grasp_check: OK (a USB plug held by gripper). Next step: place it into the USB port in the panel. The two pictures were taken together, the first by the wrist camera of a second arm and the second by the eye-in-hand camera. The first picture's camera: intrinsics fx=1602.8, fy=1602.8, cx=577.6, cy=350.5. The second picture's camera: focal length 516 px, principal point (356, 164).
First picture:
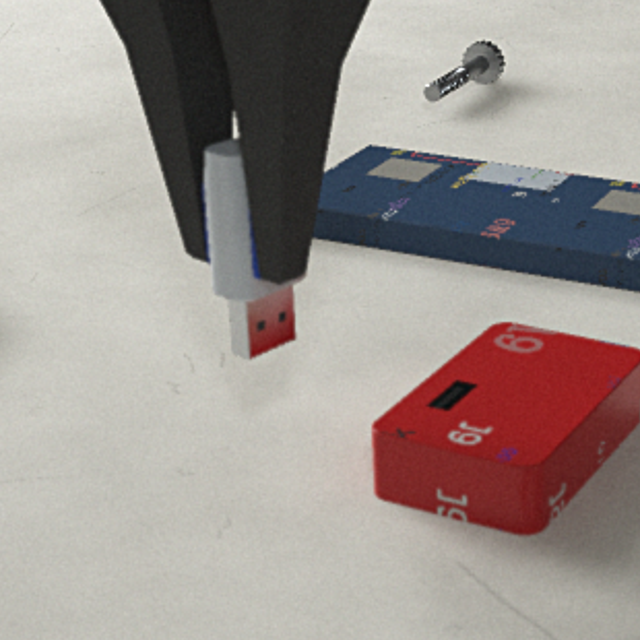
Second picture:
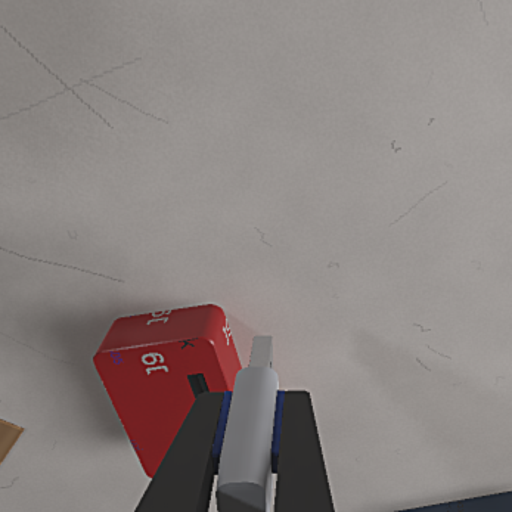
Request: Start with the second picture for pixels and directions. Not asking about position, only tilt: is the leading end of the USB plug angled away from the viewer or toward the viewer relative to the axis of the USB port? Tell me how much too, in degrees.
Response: toward, 1.5°
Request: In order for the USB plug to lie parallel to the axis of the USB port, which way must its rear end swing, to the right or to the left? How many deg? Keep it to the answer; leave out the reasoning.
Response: left, 1.1°
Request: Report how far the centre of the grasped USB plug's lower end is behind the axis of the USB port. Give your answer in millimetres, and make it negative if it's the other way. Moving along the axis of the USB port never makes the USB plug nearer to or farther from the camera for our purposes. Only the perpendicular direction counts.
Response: -31.4
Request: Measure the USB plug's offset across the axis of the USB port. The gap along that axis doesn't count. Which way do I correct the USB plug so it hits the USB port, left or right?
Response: left
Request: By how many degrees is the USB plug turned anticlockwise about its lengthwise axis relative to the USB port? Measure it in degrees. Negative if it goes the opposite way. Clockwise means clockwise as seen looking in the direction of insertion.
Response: -10.8
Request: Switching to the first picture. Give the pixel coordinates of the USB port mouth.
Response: (452, 395)
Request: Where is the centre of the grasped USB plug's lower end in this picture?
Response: (264, 347)
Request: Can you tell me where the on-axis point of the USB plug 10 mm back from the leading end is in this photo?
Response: (261, 295)
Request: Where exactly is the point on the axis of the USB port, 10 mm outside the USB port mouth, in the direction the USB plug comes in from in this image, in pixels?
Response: (451, 347)
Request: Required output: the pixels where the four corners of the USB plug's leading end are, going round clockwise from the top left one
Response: (231, 354), (279, 334), (297, 340), (249, 361)
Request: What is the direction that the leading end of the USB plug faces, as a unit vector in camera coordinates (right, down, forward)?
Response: [-0.02, 0.92, 0.40]
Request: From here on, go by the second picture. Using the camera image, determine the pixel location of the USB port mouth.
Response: (200, 389)
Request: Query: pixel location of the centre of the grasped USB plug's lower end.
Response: (263, 353)
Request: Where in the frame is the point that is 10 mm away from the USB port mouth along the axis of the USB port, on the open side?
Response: (191, 418)
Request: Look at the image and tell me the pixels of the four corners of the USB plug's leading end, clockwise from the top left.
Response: (253, 335), (272, 335), (273, 371), (255, 371)
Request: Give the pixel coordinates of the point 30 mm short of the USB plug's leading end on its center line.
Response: (247, 469)
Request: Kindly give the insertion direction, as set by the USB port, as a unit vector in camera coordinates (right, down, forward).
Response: [-0.05, -0.40, 0.92]
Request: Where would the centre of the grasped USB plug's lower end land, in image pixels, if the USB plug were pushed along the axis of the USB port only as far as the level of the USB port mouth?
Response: (270, 314)
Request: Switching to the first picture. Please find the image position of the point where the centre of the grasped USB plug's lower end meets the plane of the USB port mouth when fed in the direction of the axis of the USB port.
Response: (269, 418)
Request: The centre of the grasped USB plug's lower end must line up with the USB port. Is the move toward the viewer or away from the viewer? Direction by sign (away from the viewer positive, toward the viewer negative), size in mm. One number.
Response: 5.6
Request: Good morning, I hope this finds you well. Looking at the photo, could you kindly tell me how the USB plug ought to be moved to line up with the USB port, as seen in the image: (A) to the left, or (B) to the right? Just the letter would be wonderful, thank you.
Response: B
